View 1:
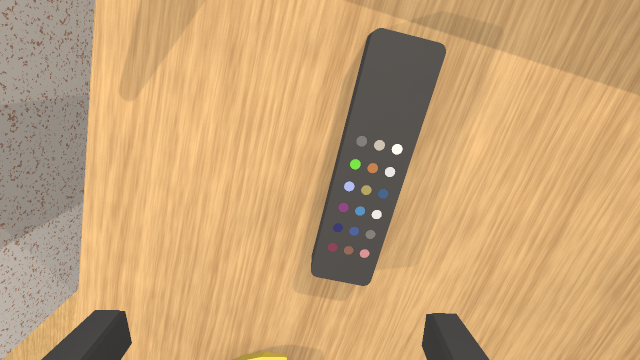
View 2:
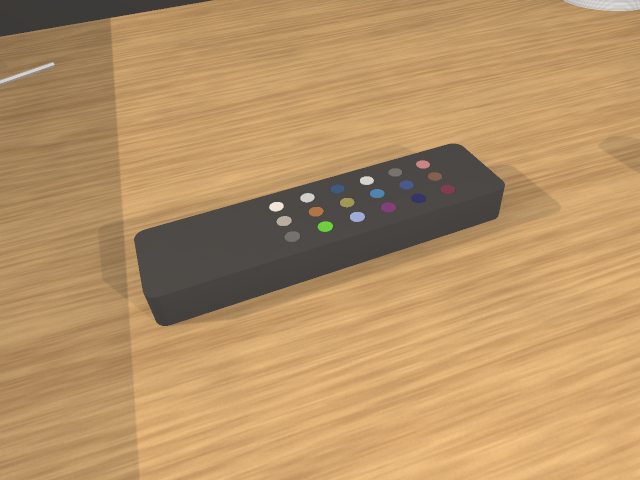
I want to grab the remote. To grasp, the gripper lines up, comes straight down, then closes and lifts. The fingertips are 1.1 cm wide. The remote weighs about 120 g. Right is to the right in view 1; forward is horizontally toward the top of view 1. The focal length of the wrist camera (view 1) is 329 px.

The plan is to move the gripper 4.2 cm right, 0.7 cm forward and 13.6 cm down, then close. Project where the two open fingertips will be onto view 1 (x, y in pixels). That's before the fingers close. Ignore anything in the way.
(305, 163) and (426, 164)

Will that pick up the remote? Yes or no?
No

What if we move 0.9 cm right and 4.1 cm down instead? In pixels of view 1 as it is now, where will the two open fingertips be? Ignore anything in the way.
(211, 247) and (414, 249)
